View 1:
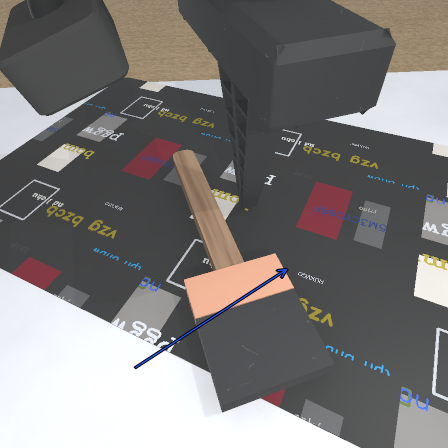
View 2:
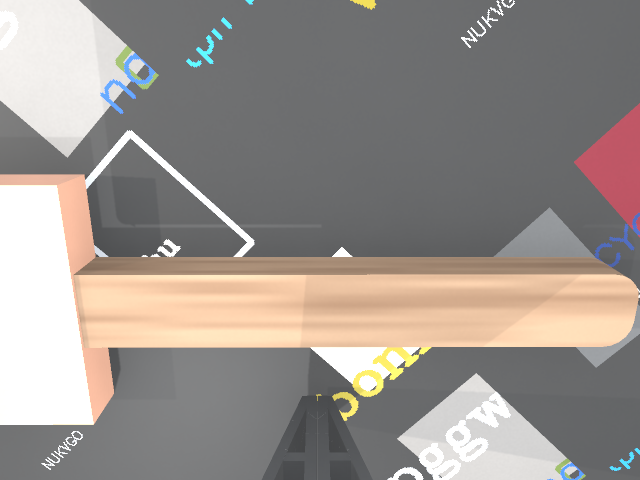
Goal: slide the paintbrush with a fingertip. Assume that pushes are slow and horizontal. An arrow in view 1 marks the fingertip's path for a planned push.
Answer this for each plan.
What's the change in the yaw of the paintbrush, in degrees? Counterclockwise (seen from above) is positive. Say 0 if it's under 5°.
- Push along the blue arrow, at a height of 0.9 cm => 27
